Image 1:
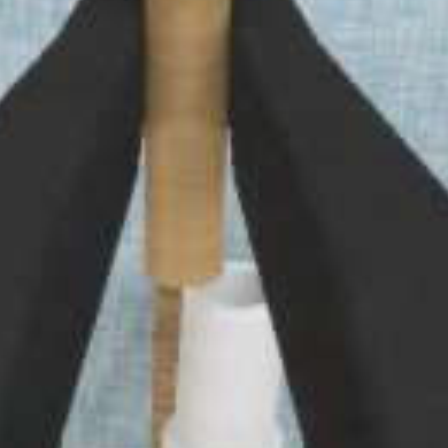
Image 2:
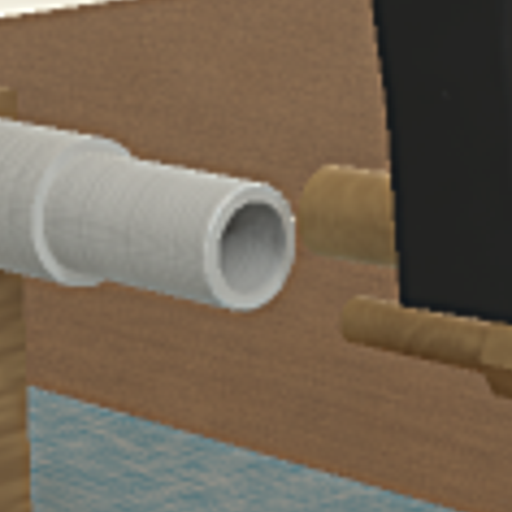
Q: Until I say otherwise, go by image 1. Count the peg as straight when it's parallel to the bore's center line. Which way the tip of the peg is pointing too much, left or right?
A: It points too much to the right.
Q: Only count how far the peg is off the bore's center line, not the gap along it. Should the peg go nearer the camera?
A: No
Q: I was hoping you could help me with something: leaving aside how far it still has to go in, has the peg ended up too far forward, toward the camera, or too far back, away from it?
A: forward
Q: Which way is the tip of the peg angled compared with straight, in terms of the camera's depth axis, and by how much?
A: Away from the camera, 2°
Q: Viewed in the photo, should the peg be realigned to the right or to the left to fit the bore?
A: Right
